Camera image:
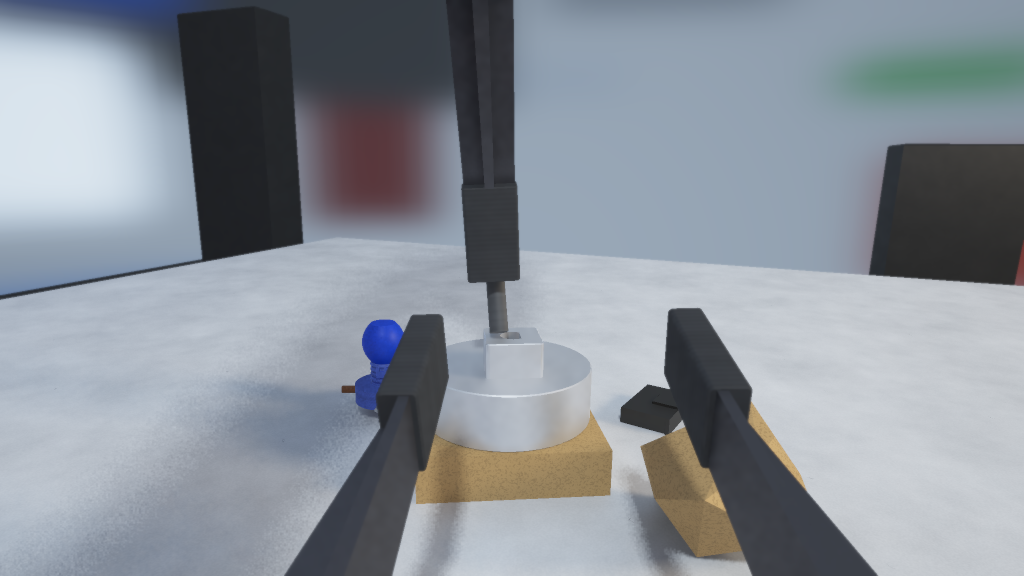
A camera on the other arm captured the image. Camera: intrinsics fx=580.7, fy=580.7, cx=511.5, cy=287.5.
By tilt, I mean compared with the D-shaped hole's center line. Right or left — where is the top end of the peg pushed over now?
It is pushed over to the left.

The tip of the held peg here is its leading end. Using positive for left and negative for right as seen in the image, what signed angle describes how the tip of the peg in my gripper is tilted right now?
-5°

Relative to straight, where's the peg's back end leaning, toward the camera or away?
It's leaning away from the camera.

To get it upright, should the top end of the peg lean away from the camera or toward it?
toward

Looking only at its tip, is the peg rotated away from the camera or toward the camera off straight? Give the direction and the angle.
Toward the camera, 21°

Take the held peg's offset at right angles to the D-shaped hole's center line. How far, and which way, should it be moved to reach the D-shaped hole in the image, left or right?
5.2 mm right

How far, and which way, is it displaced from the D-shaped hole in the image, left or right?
5.2 mm left

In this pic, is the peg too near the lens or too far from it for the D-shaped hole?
Too near

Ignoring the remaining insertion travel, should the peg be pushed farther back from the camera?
Yes.
